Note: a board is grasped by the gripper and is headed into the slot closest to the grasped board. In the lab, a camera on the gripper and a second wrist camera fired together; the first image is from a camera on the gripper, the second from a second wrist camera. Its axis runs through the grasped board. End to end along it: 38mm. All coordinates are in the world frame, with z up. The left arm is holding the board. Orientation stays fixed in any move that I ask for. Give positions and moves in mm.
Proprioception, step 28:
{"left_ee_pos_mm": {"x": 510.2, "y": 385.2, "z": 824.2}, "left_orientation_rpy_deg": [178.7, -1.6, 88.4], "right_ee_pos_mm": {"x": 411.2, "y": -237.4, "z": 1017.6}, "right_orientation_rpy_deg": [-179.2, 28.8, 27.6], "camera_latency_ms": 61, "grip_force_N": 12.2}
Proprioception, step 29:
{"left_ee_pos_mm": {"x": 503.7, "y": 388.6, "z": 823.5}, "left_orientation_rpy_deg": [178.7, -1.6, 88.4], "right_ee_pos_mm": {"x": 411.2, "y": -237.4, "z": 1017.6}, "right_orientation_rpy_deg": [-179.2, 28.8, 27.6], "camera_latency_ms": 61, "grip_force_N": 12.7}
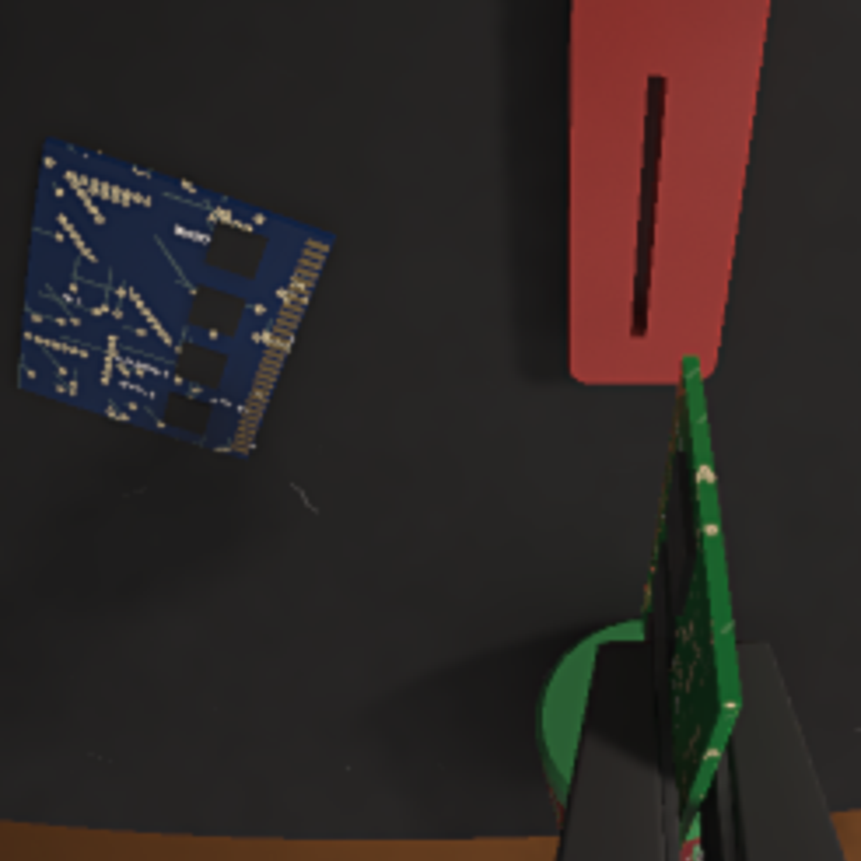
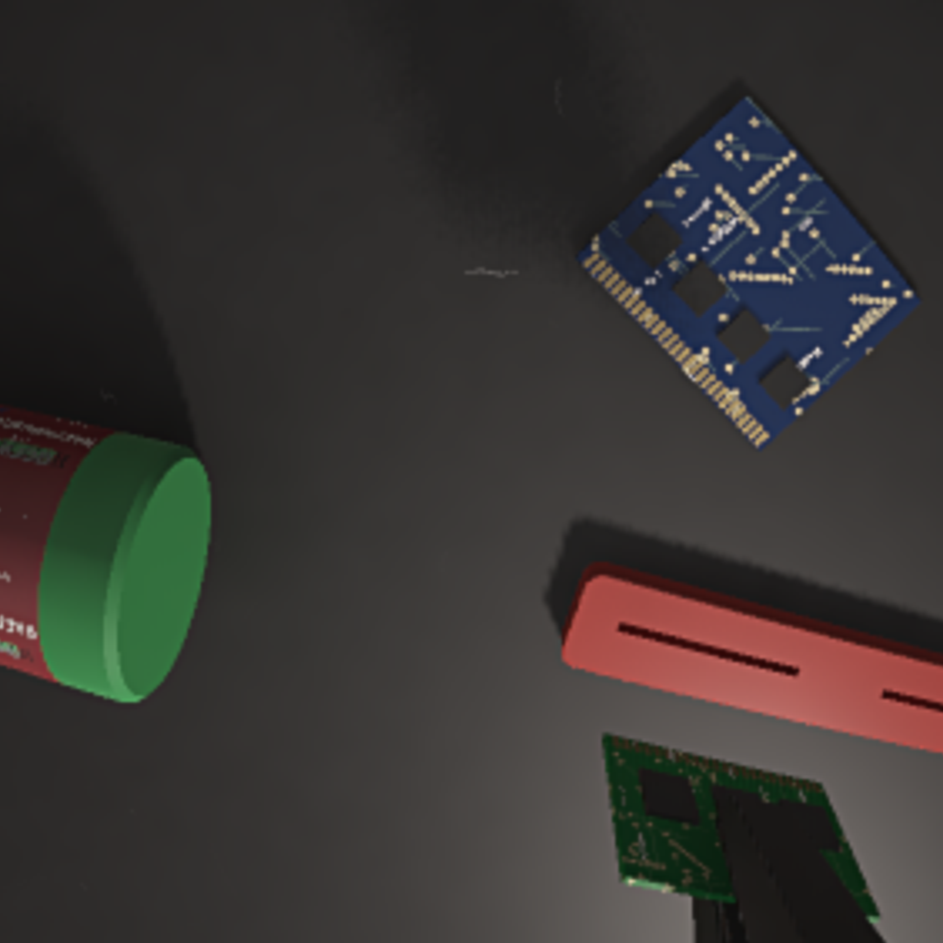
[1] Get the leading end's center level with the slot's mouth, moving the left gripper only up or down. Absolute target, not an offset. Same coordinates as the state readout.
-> {"x": 503.7, "y": 388.6, "z": 776.8}
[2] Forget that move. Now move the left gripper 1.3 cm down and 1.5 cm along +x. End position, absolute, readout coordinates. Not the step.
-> {"x": 518.7, "y": 388.6, "z": 810.5}
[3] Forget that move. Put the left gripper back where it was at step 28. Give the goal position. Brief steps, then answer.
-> Now at {"x": 503.7, "y": 388.6, "z": 823.5}
Move by {"x": 6.5, "y": -3.4, "z": 0.7}
x: 503.7 + 6.5 = 510.2
y: 388.6 - 3.4 = 385.2
z: 823.5 + 0.7 = 824.2
So: {"x": 510.2, "y": 385.2, "z": 824.2}
